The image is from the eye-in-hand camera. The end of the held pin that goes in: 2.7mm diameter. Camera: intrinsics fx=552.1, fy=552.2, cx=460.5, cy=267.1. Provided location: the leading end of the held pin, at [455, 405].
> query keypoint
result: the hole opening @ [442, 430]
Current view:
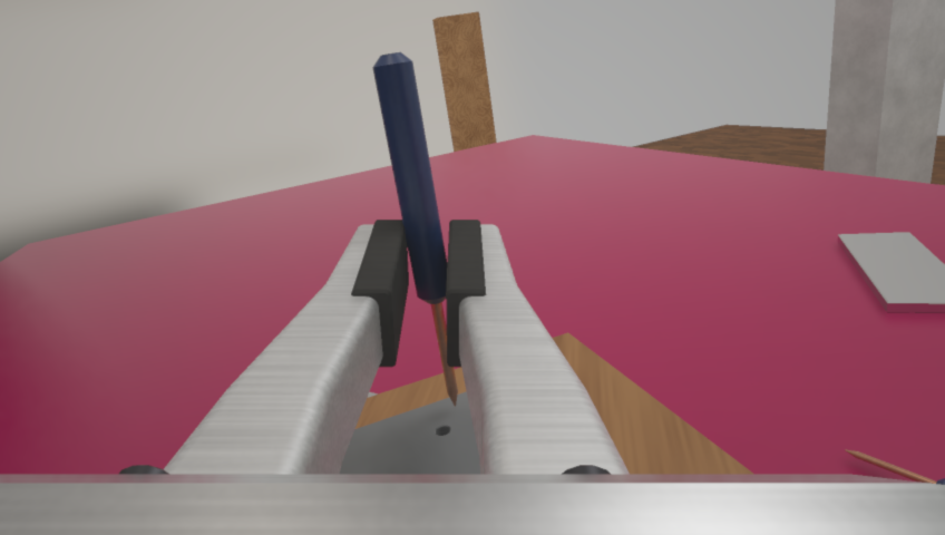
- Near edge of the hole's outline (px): [443, 434]
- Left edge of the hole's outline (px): [435, 431]
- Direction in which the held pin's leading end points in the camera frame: [0.15, 0.93, 0.34]
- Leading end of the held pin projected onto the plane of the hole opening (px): [456, 410]
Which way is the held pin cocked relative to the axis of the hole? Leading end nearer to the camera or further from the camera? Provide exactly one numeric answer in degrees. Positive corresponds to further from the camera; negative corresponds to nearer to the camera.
0
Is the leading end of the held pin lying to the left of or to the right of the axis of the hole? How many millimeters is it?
4 mm right
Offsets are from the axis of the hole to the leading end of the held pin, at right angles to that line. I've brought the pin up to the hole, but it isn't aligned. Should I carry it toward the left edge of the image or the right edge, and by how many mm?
The left edge, 4 mm
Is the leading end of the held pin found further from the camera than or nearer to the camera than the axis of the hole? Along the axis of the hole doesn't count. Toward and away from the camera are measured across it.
Further
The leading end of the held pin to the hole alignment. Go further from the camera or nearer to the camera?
Nearer
